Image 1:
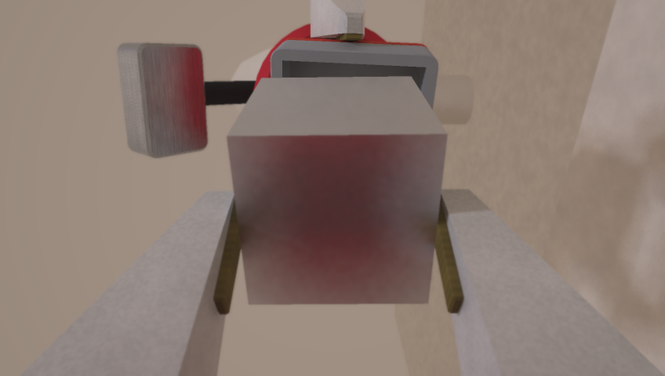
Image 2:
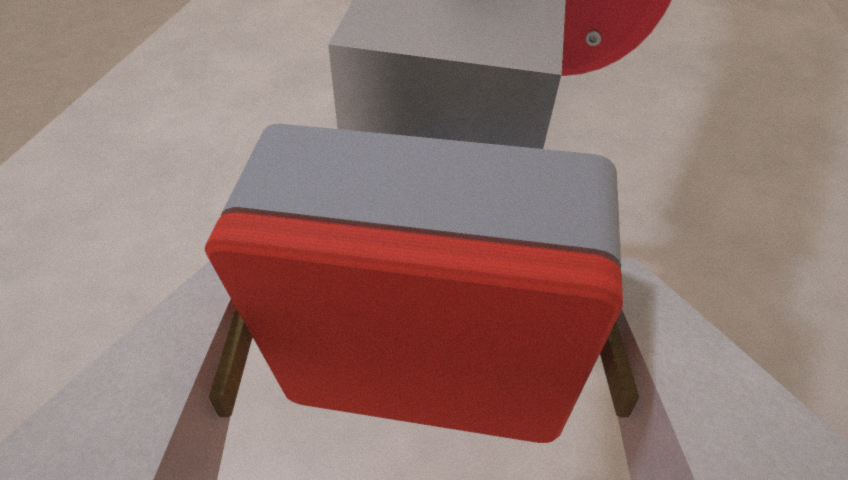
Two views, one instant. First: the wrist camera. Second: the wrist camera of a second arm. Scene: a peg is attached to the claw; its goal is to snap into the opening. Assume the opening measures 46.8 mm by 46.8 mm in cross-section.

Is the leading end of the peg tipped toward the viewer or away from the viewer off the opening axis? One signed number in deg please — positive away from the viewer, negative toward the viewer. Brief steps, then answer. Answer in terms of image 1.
Leading end at (336, 146)
30 mm back along its center line: (337, 193)
If it were straight, that would be at (330, 191)
The difference has a component of 1.4 px away from the viewer
At about 3.68 px/mm, that's 1.4 / 3.68 = 0.4 mm
Its tail end leans asin(0.4 / 30) = 1° that way, so its leading end points toward the viewer
Answer: -1
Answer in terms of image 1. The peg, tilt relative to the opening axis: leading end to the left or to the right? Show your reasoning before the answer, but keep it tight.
Leading end at (336, 146)
30 mm back along its center line: (337, 193)
If it were straight, that would be at (330, 191)
The difference has a component of 7.2 px to the right
At about 4.15 px/mm, that's 7.2 / 4.15 = 1.7 mm
Its tail end leans asin(1.7 / 30) = 3° that way, so its leading end points to the left
Answer: Left
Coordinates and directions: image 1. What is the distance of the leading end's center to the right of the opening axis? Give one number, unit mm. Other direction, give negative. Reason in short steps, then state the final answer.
Leading end at (336, 146), opening at (350, 132)
Gap along the axis ≈ 22.0 mm
Pushed straight in, it lands at (340, 123)
Its miss has a component of 10.7 px to the left
Scale that way ≈ 2.89 px/mm
Offset = 10.7 / 2.89 = 3.7 mm
Answer: -3.7
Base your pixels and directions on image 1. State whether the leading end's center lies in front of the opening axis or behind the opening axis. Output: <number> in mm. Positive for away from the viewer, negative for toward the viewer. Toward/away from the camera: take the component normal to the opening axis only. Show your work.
Image 1: leading end at (336, 146), opening at (350, 132)
Image 2: leading end at (436, 150), opening at (434, 247)
Let g be the gap along the axis, d the offset away from image 1's camera, and s the offset to the right in image 1
s ≈ -3.7 mm
In image 1 it looks 4.6 mm out along the axis: 0.33 g + 0.94 d + 0.03 s = 4.6
In image 2 it looks 19.6 mm out along the axis: 0.81 g + 0.11 d - 0.58 s = 19.6
Solving: g = 21.9 mm, d = -2.7 mm
Answer: -2.7
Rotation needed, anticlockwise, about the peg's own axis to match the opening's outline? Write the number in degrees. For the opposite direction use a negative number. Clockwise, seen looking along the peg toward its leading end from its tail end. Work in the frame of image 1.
-3
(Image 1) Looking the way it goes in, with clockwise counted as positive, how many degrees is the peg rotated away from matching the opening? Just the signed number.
-3
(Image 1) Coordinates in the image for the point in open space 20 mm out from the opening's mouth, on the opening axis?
(348, 153)
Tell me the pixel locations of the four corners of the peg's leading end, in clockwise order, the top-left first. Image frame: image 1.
(261, 77), (411, 76), (402, 206), (272, 207)
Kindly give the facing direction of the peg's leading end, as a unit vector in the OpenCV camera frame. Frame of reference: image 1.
[0.00, -0.46, 0.89]
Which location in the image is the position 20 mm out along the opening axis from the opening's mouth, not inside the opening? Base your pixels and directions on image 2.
(449, 171)
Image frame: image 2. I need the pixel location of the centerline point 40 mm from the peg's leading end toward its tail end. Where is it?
(464, 47)
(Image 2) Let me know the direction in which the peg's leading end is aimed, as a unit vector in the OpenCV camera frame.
[-0.19, 0.75, -0.64]
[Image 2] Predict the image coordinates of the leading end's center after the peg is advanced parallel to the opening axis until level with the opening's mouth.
(418, 233)
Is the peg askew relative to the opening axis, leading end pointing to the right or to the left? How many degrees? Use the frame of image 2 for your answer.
Left, 1 deg
